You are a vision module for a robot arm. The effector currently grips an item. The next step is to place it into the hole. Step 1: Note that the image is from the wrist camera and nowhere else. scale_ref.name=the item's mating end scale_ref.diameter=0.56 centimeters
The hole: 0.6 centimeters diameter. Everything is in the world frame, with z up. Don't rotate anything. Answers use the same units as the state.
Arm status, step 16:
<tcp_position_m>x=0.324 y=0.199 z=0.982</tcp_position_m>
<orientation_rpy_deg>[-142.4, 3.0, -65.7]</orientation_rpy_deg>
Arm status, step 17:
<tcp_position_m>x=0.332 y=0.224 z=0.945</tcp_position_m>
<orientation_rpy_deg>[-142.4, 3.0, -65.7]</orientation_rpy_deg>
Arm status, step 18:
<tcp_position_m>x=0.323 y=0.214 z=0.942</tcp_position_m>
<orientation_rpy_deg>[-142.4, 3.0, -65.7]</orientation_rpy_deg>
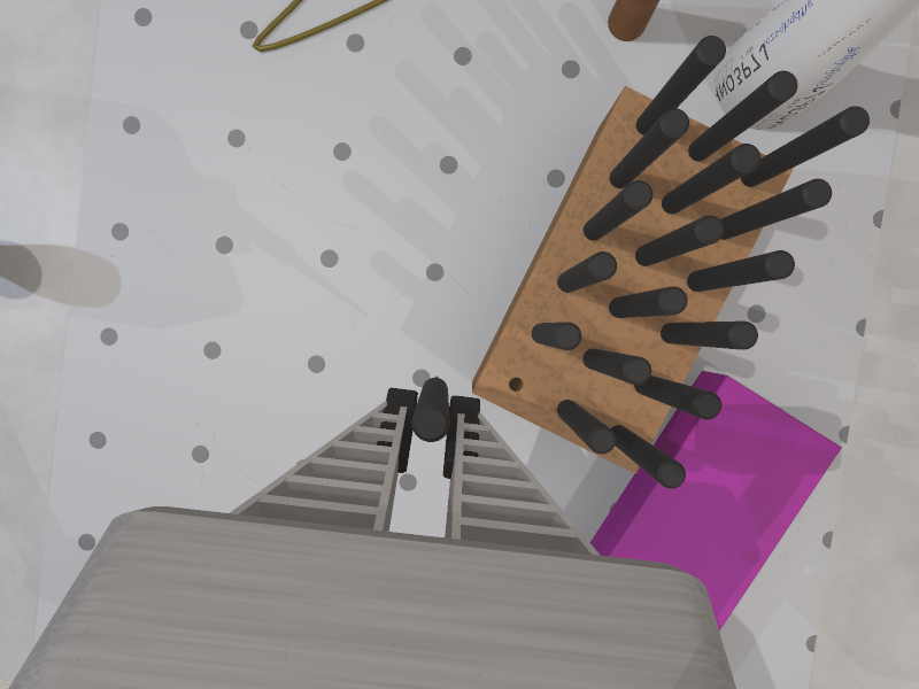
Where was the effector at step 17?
x=0.332 y=0.224 z=0.945
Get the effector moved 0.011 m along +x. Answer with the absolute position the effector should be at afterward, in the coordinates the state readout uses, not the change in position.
x=0.334 y=0.214 z=0.942
